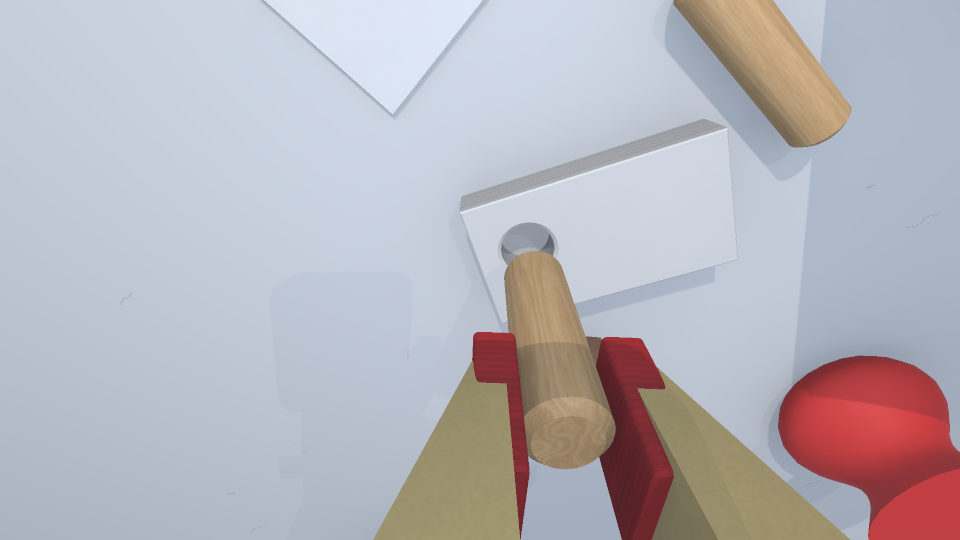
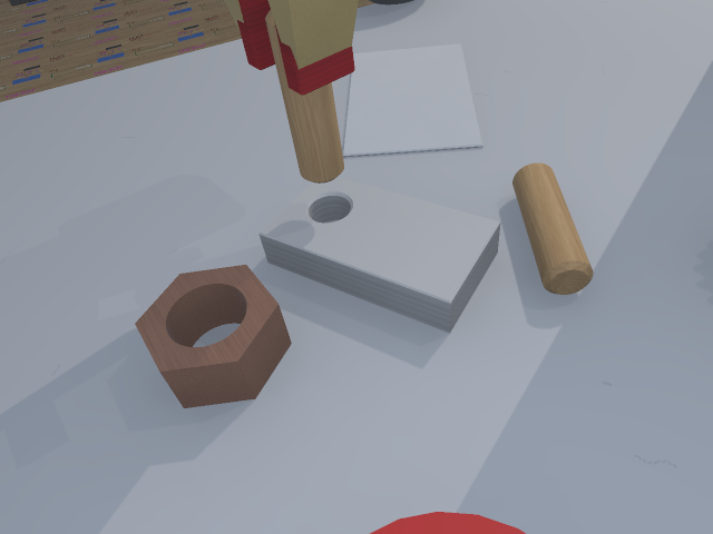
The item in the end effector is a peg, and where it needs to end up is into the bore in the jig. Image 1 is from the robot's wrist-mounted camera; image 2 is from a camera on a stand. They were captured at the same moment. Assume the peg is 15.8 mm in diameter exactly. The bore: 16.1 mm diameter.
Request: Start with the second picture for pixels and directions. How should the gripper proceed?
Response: It's lined up and straight, so slide it straight in.
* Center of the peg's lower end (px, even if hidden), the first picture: (533, 274)
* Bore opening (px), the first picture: (528, 250)
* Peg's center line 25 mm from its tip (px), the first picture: (544, 327)
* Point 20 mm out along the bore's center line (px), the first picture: (534, 283)
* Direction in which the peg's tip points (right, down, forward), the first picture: [0.01, -0.46, 0.89]
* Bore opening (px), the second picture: (329, 206)
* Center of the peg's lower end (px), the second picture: (322, 173)
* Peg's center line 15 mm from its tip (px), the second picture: (316, 136)
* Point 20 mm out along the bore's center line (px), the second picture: (320, 162)
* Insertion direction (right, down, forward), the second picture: [0.11, 0.70, 0.71]
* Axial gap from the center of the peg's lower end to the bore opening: 15.3 mm
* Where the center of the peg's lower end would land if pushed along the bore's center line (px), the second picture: (329, 206)
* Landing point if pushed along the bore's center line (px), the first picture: (528, 250)
